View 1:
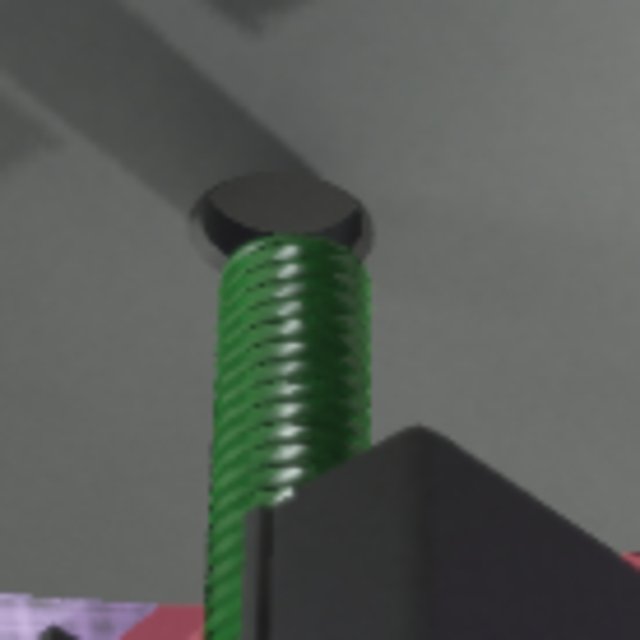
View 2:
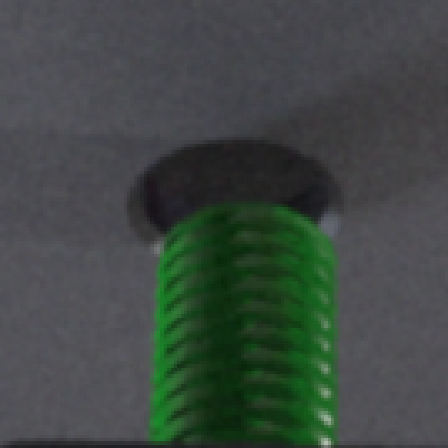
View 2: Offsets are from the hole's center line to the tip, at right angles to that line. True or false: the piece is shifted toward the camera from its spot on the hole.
True
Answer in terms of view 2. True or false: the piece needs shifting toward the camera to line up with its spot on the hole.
False
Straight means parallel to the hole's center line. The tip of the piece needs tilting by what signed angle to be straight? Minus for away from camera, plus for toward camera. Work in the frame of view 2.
+4°
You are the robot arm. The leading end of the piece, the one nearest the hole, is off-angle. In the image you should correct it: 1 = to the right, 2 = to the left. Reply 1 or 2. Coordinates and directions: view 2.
2
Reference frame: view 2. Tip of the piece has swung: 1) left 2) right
2
